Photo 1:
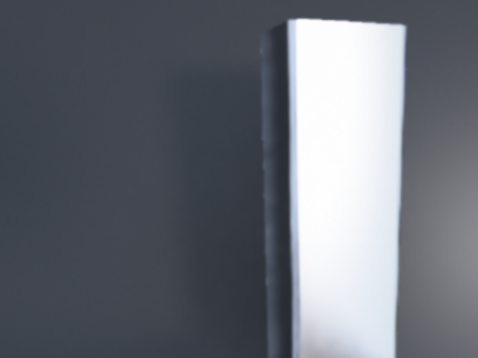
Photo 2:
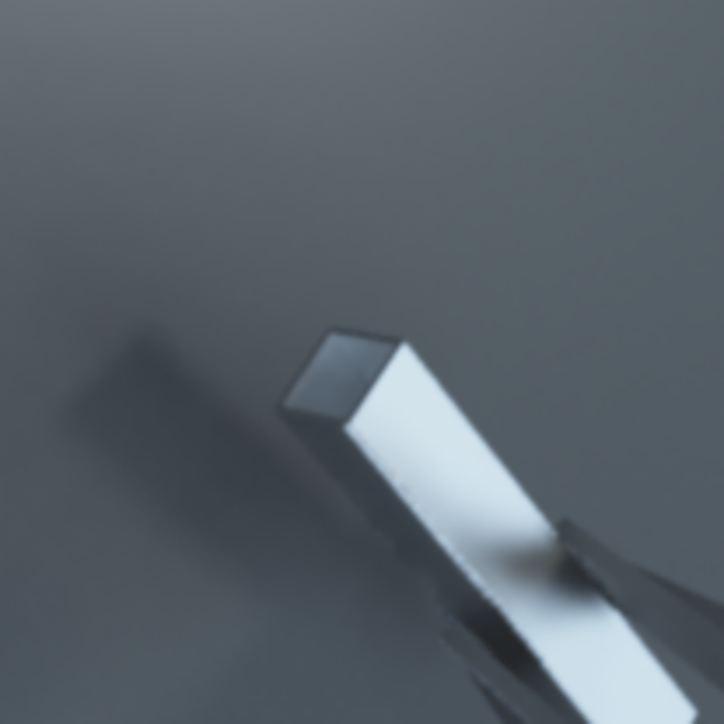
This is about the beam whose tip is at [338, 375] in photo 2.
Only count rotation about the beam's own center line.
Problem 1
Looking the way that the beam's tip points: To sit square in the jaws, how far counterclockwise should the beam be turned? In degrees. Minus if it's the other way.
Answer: 19
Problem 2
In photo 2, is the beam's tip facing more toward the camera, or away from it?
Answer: toward
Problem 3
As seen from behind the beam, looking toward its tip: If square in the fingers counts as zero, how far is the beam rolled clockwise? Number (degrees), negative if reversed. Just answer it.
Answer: 19
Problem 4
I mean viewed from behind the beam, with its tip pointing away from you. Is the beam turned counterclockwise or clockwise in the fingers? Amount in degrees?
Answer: 19 deg clockwise
